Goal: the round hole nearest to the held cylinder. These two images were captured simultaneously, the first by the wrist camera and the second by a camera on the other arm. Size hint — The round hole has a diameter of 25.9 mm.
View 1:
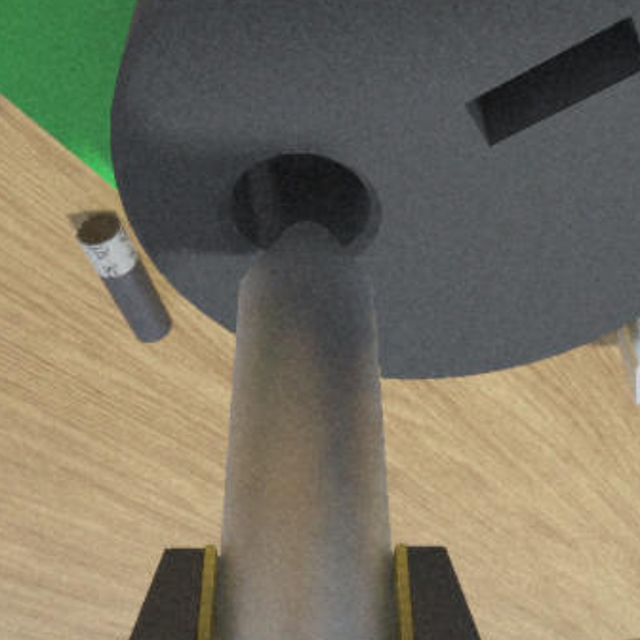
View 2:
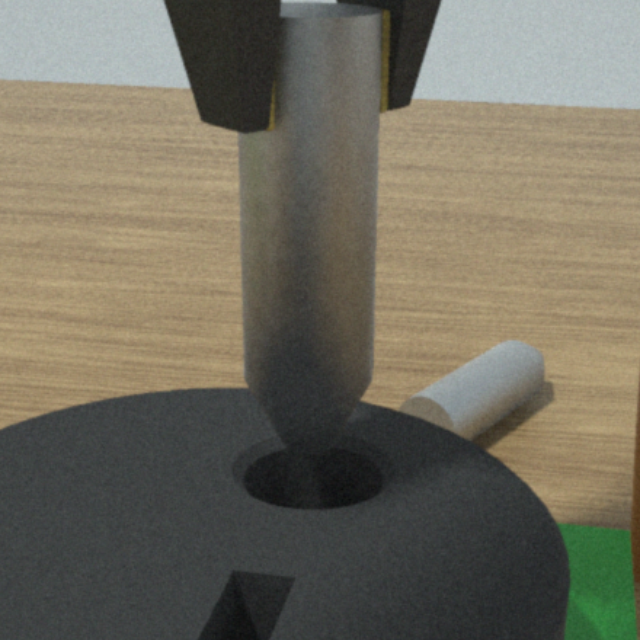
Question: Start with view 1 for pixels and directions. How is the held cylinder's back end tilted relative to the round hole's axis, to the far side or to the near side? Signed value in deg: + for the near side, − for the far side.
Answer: 0
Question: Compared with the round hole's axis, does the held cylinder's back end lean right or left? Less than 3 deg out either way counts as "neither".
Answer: neither
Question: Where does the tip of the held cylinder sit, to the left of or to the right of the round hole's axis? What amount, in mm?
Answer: right, 1.3 mm
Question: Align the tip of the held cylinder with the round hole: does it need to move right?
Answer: no
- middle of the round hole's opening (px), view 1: (300, 217)
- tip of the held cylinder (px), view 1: (307, 238)
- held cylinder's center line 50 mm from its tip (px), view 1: (306, 498)
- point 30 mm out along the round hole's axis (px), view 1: (298, 350)
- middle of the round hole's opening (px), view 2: (313, 468)
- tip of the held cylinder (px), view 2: (308, 444)
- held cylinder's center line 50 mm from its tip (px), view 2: (308, 169)
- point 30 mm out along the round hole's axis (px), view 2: (314, 314)
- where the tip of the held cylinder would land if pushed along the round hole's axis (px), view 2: (308, 470)
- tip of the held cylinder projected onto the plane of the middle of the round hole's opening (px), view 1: (307, 217)
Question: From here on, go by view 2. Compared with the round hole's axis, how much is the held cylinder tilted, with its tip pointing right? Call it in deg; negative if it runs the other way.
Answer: 0
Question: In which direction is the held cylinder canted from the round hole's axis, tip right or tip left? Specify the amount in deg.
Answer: 0 deg
